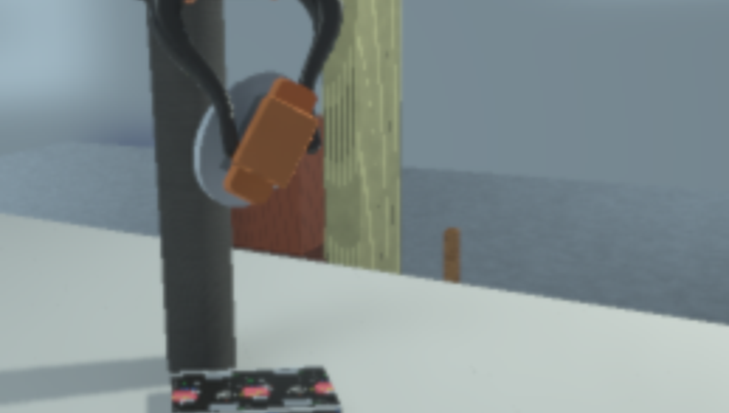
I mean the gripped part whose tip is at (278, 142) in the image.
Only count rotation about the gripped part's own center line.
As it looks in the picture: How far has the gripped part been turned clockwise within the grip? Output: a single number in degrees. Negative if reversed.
30
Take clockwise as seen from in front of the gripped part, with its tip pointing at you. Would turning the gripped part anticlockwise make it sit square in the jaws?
yes
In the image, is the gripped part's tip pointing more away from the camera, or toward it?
toward
